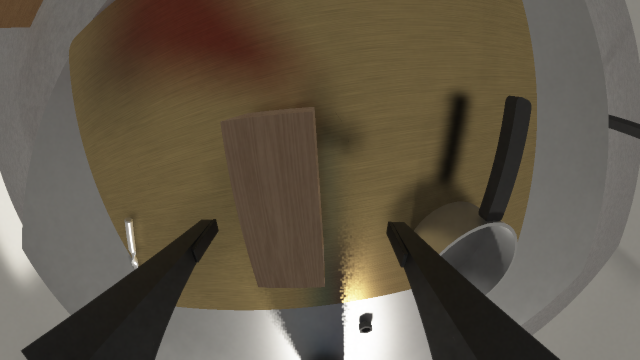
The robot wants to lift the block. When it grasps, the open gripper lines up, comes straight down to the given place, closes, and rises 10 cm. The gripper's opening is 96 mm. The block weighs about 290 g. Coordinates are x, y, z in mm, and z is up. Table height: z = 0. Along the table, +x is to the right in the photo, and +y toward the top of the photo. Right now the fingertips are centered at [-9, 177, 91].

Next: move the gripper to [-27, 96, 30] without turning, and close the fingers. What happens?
It's held firmly, and lifts cleanly.

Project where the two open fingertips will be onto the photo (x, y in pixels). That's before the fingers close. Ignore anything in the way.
[242, 261] and [340, 264]

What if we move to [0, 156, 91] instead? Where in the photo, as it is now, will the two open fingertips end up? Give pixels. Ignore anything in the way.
[238, 254] and [396, 255]

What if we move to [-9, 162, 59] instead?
[238, 219] and [372, 220]
